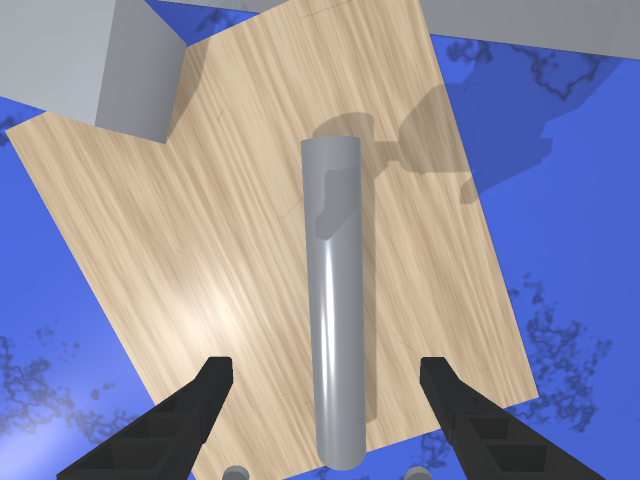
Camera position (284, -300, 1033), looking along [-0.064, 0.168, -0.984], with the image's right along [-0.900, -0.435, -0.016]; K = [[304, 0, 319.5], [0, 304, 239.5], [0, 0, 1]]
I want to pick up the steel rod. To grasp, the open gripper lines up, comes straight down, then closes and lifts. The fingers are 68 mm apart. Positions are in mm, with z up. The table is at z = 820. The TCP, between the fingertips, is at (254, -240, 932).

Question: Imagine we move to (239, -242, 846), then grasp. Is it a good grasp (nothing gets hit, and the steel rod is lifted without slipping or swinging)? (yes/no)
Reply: no

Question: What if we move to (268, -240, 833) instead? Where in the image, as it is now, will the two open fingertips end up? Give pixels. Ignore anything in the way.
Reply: (257, 275) and (356, 274)

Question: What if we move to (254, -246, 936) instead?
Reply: (237, 361) and (432, 361)

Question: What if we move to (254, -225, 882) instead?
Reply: (250, 336) and (377, 336)

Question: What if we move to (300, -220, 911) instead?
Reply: (133, 334) and (288, 334)
